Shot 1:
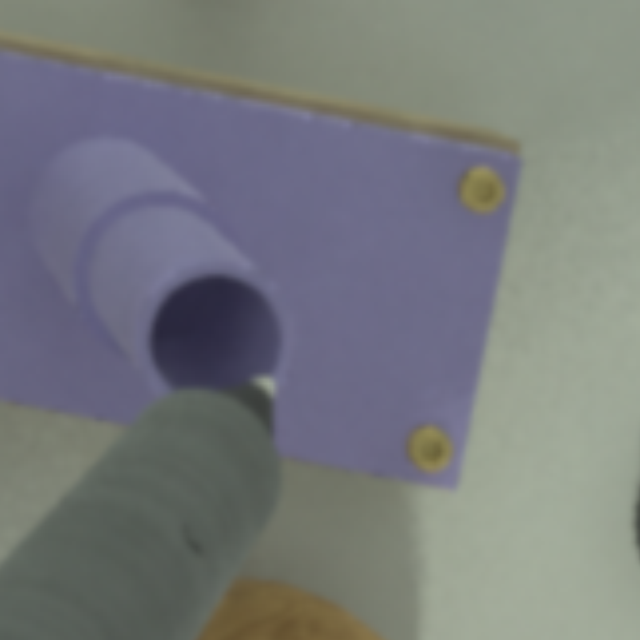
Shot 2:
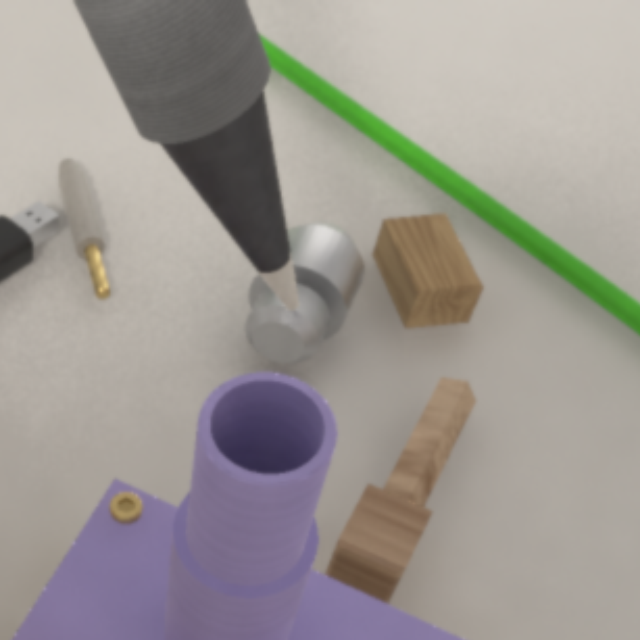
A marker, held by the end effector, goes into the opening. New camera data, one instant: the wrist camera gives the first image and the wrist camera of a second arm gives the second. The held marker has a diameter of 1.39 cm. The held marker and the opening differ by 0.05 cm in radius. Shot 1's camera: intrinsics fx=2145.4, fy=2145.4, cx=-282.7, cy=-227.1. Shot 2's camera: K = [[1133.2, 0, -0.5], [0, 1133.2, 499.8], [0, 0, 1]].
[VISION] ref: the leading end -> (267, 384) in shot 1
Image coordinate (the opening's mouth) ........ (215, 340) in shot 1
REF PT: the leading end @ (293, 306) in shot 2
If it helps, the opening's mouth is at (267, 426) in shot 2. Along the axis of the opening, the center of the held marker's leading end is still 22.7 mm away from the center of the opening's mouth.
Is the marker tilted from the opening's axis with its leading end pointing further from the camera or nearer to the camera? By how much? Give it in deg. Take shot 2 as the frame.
Nearer, 3°

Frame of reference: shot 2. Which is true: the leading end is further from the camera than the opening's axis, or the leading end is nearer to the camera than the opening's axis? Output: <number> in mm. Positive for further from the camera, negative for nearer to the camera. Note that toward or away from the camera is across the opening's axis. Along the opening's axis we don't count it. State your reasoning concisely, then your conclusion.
Shot 2: leading end at (293, 306), opening at (267, 426)
Shot 1: leading end at (267, 384), opening at (215, 340)
Let g be the gap along the axis, d the offset away from shot 2's camera, and s the offset to the right in shot 2
s ≈ 0.1 mm
In shot 2 it looks 14.0 mm out along the axis: 0.56 g + 0.83 d = 14.0
In shot 1 it looks 6.4 mm out along the axis: 0.33 g - 0.75 d + 0.57 s = 6.4
Solving: g = 22.7 mm, d = 1.5 mm
Answer: 1.5
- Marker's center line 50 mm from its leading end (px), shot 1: (149, 537)
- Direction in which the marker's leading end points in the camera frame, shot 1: [0.42, 0.01, 0.91]
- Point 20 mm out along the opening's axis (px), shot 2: (286, 331)
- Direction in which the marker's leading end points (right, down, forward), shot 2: [0.47, 0.57, 0.67]
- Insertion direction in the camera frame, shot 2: [0.09, 0.50, 0.86]
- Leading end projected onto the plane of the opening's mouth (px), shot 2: (270, 416)
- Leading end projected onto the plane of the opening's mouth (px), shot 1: (215, 326)
